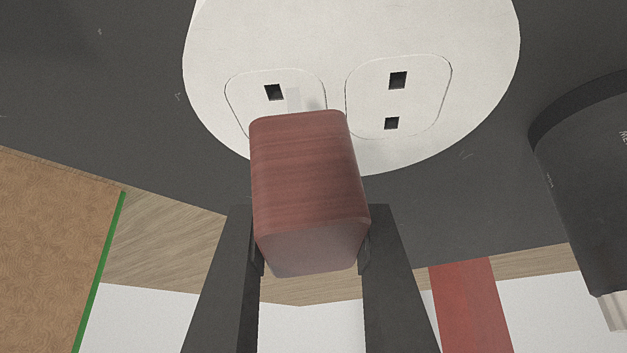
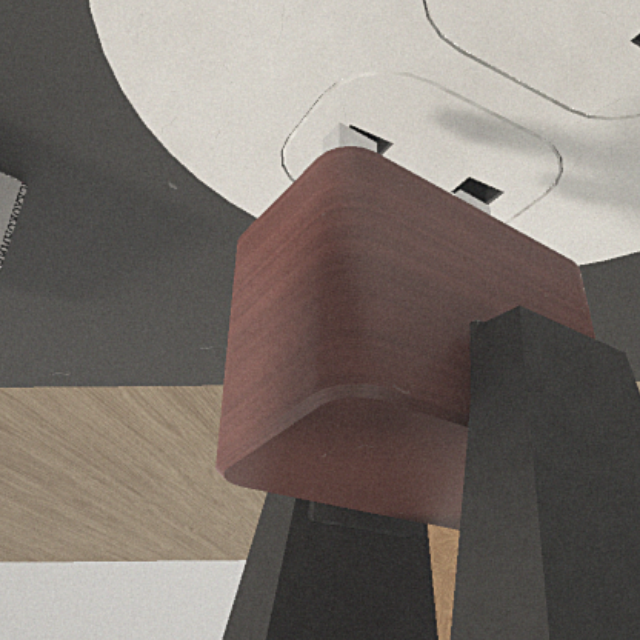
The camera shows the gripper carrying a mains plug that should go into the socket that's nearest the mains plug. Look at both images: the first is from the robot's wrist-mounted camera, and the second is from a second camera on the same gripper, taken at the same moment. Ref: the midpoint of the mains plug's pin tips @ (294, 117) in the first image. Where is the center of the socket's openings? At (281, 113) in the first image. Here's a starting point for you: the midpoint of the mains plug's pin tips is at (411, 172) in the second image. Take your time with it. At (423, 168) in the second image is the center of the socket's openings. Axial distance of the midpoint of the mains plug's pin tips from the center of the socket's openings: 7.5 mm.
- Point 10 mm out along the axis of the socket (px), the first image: (279, 136)
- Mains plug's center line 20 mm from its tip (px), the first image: (301, 168)
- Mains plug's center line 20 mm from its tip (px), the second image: (419, 283)
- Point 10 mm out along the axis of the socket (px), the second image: (422, 220)
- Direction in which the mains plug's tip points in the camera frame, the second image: [-0.08, -0.82, 0.57]
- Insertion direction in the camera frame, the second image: [-0.01, -0.88, 0.48]
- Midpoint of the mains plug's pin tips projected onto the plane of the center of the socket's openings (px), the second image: (412, 132)
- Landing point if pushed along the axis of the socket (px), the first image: (295, 100)
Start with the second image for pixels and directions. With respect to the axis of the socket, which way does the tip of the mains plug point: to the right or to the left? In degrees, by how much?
Left, 4°
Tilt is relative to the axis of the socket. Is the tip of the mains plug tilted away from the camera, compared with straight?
Yes
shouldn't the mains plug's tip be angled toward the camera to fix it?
yes
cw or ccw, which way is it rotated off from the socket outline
cw
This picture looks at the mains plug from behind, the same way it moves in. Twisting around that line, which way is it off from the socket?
Clockwise.
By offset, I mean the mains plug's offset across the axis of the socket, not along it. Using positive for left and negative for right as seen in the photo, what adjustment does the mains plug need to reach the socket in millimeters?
-1.9 mm
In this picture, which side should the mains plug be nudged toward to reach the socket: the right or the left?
It should be nudged toward the right.
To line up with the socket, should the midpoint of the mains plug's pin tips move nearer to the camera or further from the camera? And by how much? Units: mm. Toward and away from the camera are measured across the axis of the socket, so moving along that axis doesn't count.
Further, 8.7 mm
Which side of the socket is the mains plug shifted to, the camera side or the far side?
The camera side, 8.7 mm.
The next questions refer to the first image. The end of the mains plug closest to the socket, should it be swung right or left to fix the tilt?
It should be swung right.
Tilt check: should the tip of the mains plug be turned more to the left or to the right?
right
